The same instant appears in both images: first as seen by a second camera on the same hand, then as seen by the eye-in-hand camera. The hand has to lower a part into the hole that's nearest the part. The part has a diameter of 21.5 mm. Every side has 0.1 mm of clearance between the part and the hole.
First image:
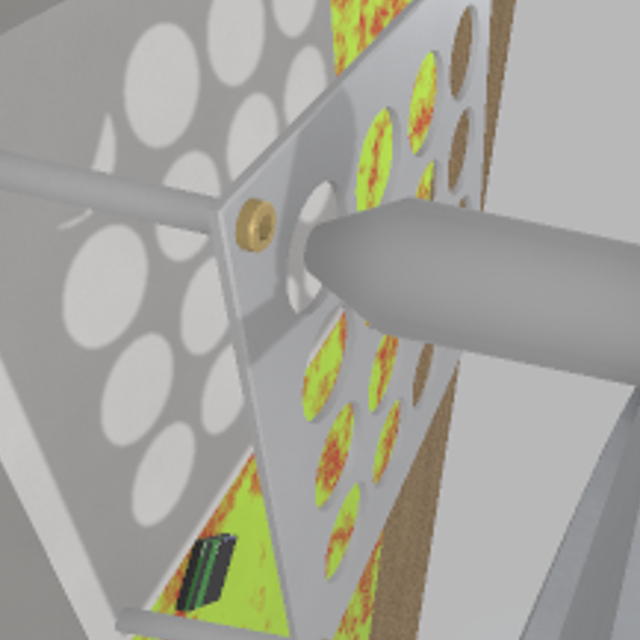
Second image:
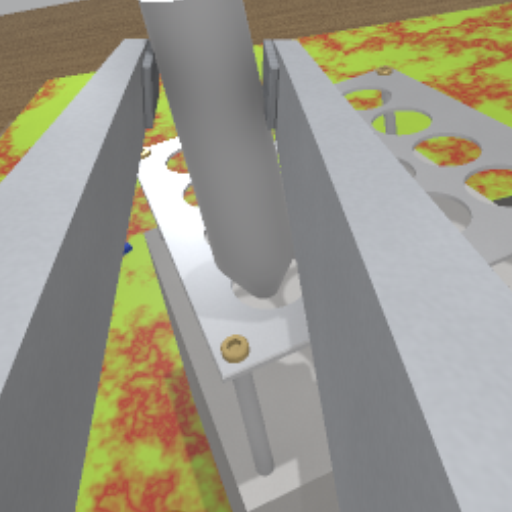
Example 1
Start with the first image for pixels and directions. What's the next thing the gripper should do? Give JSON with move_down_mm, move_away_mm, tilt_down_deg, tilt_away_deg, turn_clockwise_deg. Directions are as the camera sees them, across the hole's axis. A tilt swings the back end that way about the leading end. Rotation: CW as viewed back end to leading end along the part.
{"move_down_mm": -0.1, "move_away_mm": 4.9, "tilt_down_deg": 1, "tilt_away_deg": 2, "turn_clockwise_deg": 0}
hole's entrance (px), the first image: (319, 248)
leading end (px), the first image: (316, 248)
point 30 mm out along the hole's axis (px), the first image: (507, 290)
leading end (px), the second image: (264, 287)
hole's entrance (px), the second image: (270, 278)
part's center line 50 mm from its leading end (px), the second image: (223, 125)
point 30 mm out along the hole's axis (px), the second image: (250, 186)
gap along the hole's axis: 1 mm
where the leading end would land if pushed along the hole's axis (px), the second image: (265, 291)
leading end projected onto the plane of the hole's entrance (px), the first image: (307, 246)
